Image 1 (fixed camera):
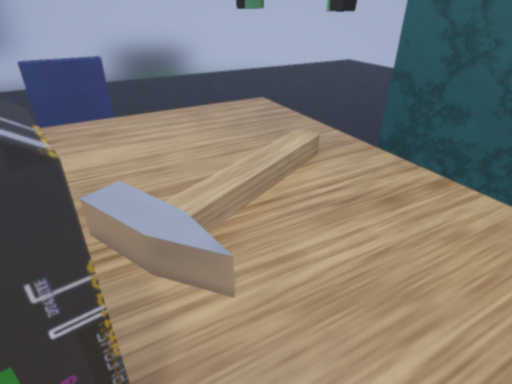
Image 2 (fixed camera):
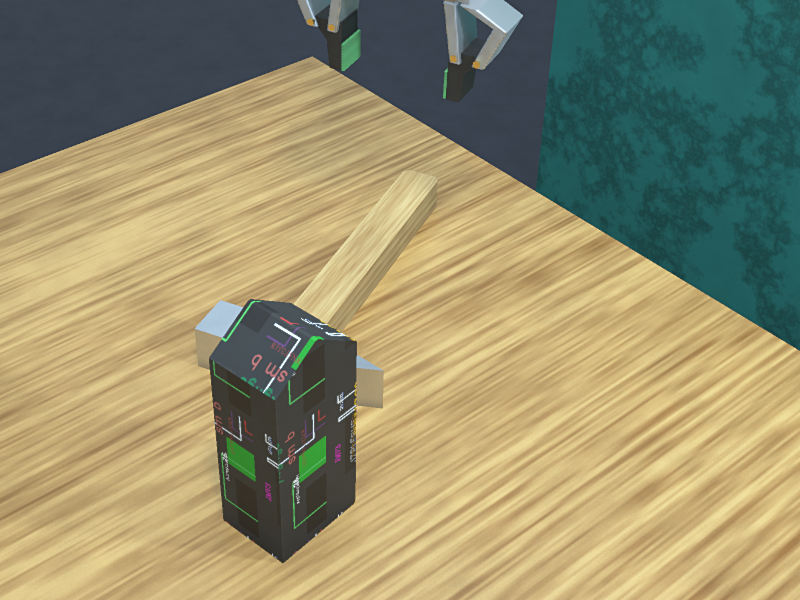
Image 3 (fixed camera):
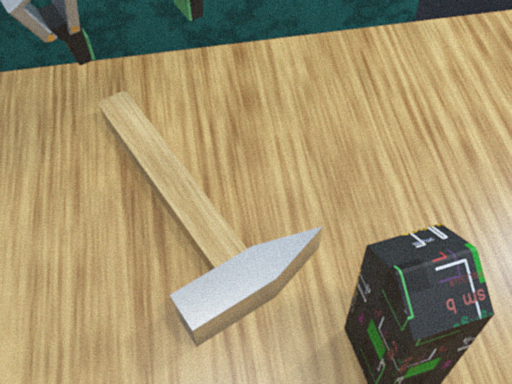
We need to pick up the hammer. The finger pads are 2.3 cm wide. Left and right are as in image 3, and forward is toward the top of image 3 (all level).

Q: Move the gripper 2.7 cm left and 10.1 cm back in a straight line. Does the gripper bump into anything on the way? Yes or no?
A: No
